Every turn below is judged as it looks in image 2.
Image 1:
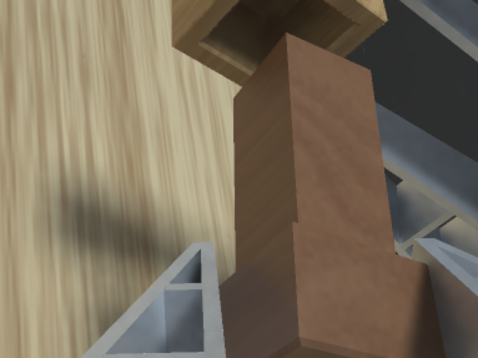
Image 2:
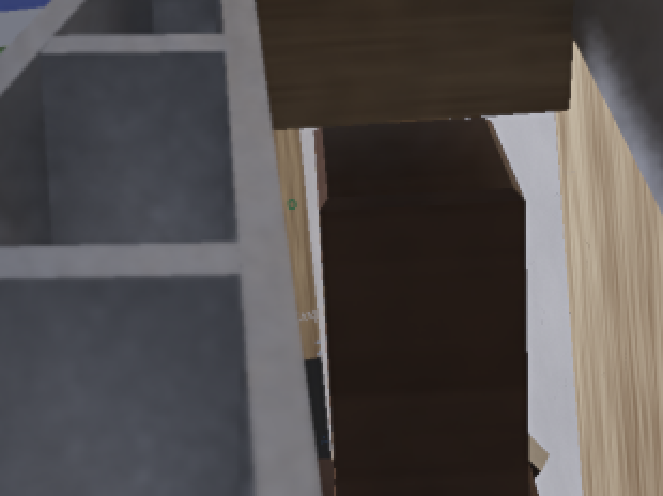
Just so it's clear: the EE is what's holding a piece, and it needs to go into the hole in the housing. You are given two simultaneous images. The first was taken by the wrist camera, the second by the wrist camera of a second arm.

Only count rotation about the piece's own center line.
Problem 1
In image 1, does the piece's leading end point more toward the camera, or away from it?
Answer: away
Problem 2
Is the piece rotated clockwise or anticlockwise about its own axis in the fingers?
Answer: anticlockwise
